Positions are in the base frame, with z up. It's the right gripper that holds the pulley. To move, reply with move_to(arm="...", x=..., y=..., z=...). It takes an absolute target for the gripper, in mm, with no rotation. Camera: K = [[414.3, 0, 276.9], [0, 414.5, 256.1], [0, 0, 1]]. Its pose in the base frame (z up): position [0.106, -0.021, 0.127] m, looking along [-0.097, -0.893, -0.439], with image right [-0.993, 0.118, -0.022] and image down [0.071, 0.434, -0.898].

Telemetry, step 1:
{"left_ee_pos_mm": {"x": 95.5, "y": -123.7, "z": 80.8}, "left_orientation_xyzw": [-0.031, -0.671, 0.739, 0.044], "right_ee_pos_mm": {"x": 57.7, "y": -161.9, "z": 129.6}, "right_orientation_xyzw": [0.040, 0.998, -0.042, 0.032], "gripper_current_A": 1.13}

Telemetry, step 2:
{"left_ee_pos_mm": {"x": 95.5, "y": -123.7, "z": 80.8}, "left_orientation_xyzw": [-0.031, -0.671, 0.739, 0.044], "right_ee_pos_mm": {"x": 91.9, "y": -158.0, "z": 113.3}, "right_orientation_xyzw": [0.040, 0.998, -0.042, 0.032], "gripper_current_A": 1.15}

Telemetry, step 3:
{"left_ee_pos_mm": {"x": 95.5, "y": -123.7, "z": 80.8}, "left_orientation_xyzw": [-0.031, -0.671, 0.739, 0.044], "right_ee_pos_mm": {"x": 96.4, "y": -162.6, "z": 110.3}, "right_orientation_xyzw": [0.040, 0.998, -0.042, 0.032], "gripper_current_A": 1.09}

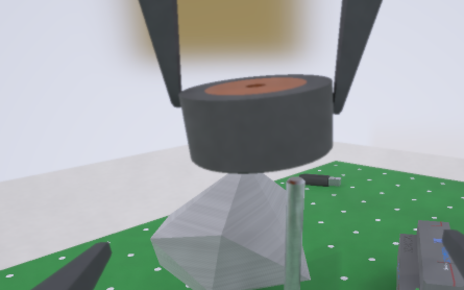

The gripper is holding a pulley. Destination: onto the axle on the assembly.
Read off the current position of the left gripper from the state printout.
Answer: {"x": 95.5, "y": -123.7, "z": 80.8}
